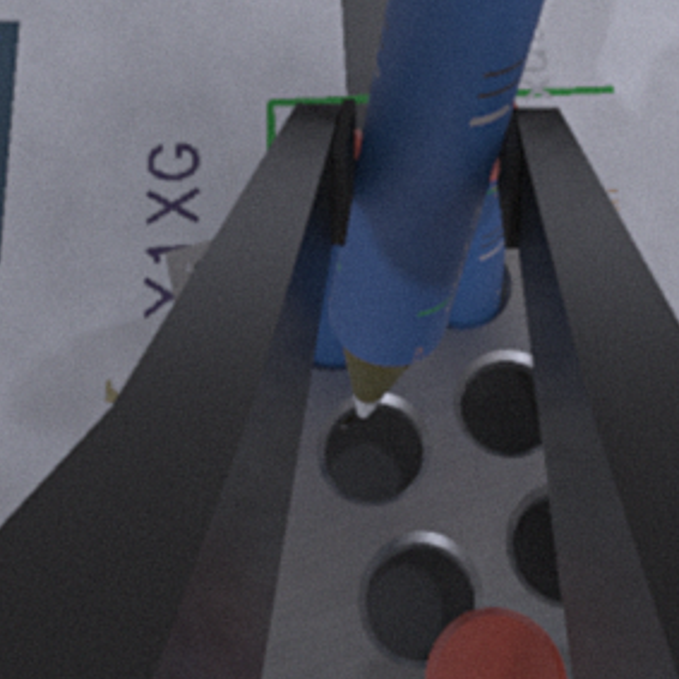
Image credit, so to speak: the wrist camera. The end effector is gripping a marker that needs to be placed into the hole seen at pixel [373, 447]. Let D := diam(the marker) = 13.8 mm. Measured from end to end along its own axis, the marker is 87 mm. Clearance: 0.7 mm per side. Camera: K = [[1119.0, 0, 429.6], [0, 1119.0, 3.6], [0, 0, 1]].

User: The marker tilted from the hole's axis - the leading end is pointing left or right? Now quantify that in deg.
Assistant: left, 10 degrees

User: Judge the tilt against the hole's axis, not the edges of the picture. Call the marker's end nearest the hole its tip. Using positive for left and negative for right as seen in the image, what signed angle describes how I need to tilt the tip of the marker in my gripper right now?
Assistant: -10°

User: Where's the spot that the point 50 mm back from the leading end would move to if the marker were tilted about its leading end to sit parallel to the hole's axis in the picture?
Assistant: (347, 185)

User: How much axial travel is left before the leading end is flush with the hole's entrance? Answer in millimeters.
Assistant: 30.0 mm

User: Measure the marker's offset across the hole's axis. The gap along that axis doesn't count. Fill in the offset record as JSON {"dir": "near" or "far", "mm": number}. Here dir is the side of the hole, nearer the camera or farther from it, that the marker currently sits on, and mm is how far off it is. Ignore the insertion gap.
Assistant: {"dir": "near", "mm": 7.8}

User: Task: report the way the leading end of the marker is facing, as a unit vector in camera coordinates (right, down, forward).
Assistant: [-0.17, 0.77, 0.61]

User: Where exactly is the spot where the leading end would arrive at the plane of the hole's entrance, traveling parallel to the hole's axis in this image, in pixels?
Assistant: (369, 500)

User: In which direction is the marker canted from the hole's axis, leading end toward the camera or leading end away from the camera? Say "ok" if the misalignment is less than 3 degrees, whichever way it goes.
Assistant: toward

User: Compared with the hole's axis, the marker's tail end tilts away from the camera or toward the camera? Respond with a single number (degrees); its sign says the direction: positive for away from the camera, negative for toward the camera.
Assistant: 7

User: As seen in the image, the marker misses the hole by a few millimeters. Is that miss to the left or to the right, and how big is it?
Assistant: To the left, 1.2 mm

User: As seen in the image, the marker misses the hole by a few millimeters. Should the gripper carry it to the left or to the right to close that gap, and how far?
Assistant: To the right, 1.2 mm

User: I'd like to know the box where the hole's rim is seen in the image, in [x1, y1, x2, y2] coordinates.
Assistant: [323, 399, 424, 499]

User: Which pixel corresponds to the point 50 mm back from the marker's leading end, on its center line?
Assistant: (431, 136)

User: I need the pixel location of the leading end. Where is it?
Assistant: (363, 412)

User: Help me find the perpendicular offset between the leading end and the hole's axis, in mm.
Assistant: 7.9 mm
